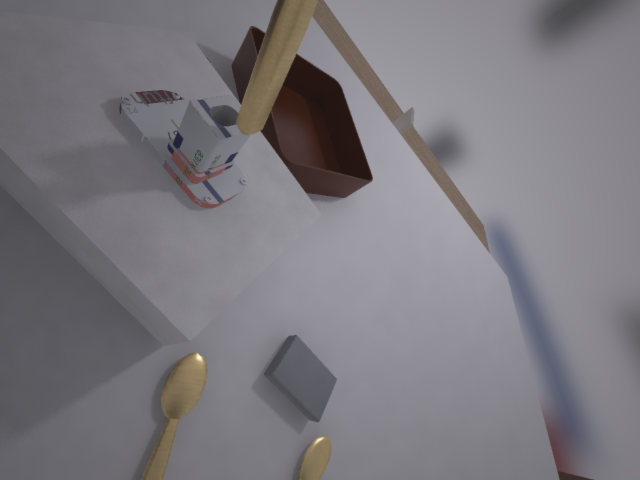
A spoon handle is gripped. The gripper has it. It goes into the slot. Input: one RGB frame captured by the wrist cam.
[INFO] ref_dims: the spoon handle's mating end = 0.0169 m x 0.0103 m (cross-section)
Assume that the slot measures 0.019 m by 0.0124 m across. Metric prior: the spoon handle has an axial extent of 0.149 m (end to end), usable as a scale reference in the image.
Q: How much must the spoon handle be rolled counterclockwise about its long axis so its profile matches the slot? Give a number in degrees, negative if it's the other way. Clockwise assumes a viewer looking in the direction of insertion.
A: 0
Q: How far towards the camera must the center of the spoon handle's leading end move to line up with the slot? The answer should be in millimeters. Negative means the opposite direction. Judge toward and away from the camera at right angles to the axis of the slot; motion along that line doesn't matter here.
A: -8.2
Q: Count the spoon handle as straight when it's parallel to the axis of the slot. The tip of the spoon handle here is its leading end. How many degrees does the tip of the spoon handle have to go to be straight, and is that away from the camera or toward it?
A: 5°, away from the camera
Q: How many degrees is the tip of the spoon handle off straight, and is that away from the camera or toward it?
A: 5°, toward the camera
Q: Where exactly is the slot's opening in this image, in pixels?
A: (225, 115)
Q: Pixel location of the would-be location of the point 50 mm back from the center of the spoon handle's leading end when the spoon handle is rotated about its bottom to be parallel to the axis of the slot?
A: (303, 51)
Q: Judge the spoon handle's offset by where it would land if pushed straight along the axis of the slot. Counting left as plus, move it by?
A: 12.8 mm
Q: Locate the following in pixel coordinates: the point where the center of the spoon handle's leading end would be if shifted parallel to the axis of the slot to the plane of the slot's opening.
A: (241, 139)
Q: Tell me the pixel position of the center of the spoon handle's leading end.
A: (247, 130)
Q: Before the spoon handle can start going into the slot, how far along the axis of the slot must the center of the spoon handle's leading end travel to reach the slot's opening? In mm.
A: 7.8 mm
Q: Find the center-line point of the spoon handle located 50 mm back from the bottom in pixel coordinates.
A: (286, 31)
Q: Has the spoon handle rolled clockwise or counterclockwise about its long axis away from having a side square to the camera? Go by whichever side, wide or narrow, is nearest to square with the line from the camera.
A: clockwise
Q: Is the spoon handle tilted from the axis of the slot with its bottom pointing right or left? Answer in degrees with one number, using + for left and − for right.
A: -10
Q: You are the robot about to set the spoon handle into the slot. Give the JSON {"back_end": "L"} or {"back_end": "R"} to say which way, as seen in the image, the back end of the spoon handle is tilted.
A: {"back_end": "L"}
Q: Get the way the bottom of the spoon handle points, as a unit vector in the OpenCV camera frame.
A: [-0.53, 0.47, 0.71]
